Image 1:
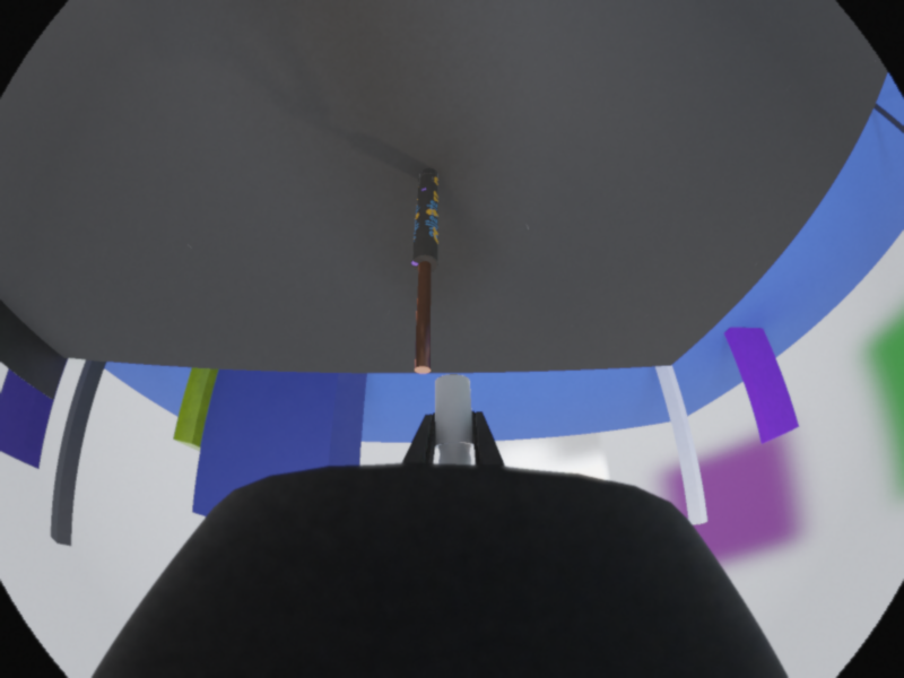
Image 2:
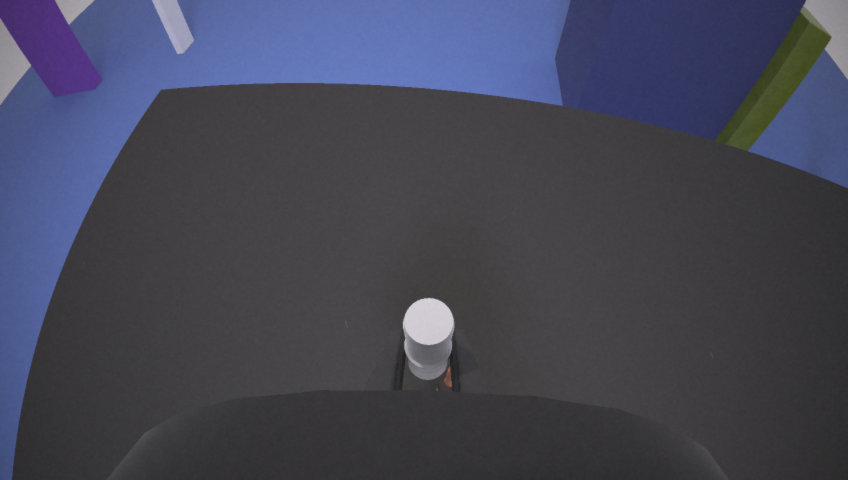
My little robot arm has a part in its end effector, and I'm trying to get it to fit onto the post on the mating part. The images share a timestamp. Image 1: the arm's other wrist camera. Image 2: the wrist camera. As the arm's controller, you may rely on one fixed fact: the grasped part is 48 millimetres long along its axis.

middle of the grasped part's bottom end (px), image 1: x=452, y=381
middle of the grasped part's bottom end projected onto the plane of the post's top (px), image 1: x=451, y=367
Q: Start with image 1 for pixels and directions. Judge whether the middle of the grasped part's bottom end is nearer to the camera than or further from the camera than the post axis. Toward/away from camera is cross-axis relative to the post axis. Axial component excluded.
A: nearer
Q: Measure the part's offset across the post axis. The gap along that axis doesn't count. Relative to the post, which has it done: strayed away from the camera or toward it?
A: toward
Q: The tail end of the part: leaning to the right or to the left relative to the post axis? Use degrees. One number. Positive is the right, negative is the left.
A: 0.0
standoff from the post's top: 5.7 mm
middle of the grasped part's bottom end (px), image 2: x=427, y=360
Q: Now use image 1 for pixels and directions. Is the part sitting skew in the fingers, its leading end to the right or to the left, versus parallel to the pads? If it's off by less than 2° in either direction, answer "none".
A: none
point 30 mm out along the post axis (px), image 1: x=422, y=447
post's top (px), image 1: x=422, y=370
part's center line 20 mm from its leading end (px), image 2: x=428, y=348
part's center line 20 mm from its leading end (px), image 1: x=454, y=433
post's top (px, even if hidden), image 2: x=460, y=361
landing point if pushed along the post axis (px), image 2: x=427, y=363
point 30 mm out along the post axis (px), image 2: x=469, y=342
